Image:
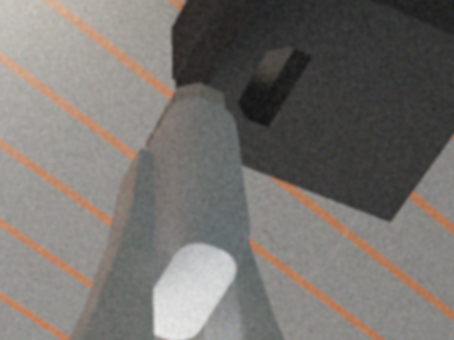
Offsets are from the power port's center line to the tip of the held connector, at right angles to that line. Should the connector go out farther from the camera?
Yes
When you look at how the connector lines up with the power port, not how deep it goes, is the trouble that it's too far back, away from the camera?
No
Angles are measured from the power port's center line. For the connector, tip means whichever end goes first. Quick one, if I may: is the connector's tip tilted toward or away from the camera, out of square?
Away
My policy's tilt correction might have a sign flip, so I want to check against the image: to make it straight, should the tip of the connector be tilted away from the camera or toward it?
The tip should be tilted toward the camera.
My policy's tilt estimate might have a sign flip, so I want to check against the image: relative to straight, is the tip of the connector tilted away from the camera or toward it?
The tip is tilted away from the camera.
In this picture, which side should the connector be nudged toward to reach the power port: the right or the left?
It should be nudged toward the right.
